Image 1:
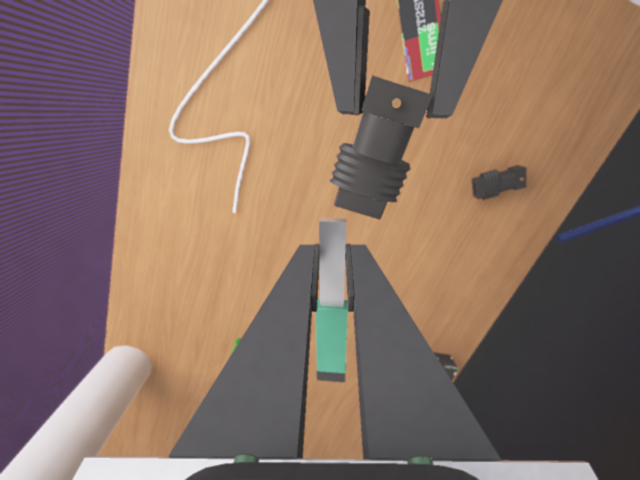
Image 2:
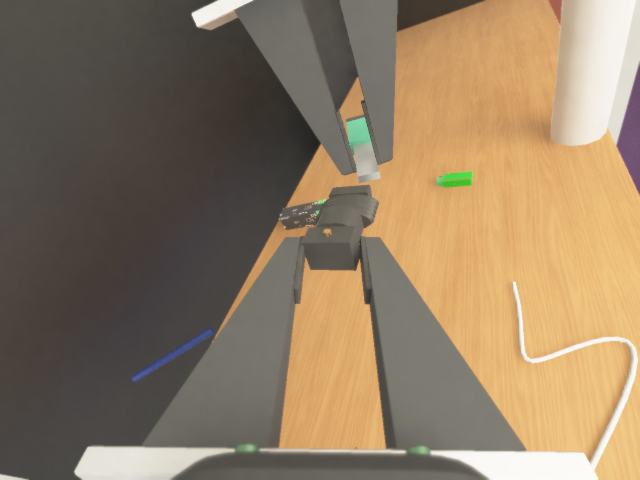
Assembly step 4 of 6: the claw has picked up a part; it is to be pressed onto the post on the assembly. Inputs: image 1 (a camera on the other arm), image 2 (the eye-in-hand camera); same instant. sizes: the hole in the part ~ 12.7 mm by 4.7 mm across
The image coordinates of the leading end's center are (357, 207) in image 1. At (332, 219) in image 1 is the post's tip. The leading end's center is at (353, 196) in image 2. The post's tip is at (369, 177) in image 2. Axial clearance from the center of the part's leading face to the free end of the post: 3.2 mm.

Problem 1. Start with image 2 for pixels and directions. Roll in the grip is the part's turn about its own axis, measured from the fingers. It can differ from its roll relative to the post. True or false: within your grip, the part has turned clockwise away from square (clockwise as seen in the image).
False

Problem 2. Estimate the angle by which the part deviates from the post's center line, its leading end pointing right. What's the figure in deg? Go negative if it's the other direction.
15.4

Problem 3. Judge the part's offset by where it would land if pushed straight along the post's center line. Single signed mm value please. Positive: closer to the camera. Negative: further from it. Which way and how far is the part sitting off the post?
-8

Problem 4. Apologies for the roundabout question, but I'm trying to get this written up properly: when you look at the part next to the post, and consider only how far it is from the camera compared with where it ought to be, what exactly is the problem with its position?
It's too far from the camera

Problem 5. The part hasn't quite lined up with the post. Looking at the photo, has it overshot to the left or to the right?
It has overshot to the left.
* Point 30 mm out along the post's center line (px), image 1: (333, 151)
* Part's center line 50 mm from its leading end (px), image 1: (398, 90)
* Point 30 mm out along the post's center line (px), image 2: (374, 204)
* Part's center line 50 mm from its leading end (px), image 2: (329, 253)
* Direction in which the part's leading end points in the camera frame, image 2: [0.27, -0.65, 0.71]
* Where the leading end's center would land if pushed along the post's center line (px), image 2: (352, 194)
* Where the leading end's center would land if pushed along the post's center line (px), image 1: (357, 213)

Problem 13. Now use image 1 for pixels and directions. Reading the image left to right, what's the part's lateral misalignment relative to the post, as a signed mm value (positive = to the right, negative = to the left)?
+11 mm

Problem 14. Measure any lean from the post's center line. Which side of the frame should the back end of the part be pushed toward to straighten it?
Left

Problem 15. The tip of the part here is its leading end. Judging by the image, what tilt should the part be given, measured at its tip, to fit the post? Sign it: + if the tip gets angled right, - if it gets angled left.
15.4°
